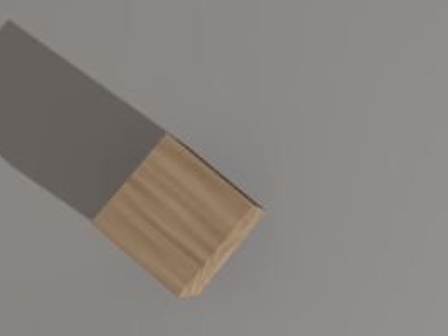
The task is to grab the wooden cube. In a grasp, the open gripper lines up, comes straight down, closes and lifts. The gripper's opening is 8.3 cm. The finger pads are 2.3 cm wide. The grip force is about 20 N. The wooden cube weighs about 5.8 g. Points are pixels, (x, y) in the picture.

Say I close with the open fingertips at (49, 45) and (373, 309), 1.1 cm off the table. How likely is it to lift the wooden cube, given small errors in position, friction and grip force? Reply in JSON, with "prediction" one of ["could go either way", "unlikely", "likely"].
{"prediction": "likely"}
